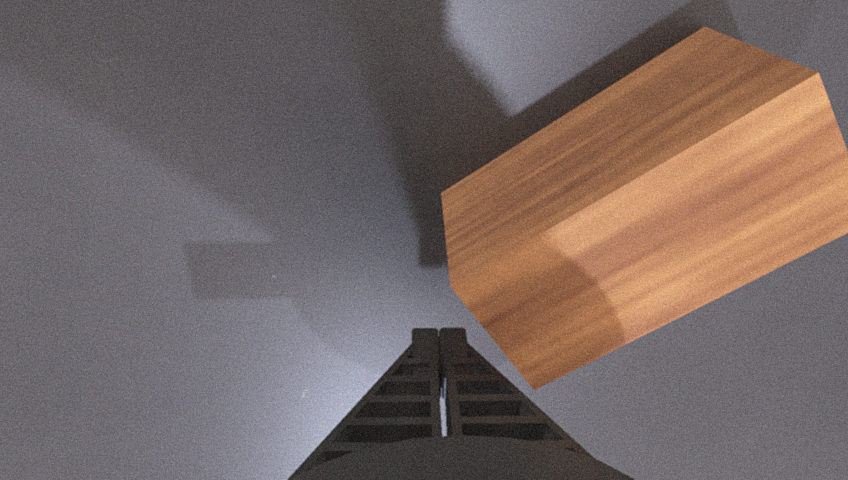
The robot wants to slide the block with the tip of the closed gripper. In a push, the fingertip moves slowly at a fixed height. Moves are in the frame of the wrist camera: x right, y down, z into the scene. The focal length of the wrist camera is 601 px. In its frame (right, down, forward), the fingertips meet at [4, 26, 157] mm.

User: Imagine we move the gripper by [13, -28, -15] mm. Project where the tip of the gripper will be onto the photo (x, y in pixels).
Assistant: [496, 231]

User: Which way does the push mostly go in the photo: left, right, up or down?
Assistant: up

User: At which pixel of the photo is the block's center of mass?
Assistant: [621, 204]

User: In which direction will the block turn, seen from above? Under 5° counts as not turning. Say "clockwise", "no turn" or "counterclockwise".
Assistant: clockwise

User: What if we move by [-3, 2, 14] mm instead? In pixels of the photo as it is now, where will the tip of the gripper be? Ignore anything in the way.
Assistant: [427, 338]

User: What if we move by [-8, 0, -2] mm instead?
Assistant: [407, 339]

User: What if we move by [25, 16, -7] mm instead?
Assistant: [538, 406]
